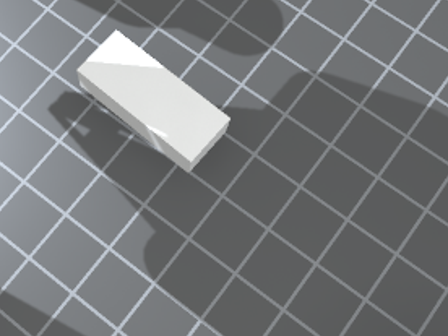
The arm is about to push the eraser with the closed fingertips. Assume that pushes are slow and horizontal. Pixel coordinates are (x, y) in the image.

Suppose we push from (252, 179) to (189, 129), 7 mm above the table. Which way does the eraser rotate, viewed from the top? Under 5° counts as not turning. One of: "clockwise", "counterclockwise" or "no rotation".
no rotation
